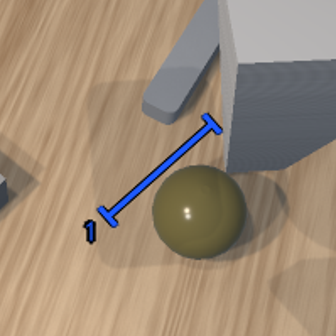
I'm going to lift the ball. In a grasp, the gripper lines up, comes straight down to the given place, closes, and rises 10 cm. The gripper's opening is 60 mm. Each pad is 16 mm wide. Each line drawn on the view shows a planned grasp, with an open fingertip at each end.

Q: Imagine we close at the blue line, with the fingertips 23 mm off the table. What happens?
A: A finger catches its edge, and pushes it aside.
